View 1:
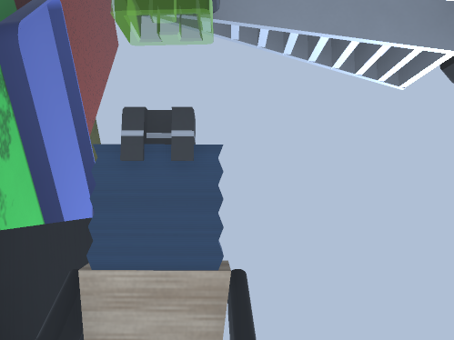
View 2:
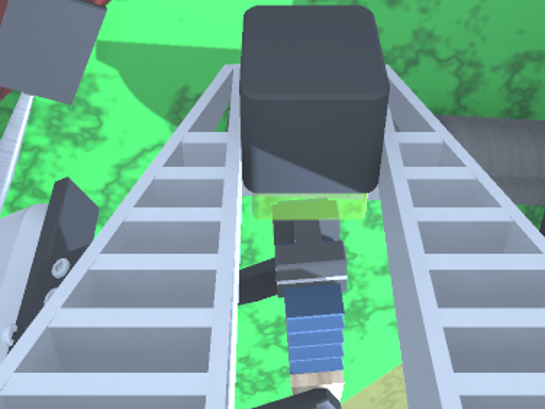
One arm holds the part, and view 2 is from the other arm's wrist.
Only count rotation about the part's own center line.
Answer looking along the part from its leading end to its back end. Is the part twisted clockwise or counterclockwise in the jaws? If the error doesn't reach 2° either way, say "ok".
ok
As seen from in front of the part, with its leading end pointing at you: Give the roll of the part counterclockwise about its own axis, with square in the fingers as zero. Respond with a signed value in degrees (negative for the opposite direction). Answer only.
0
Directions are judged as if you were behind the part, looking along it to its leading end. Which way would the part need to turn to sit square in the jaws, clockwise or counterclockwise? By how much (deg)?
0°
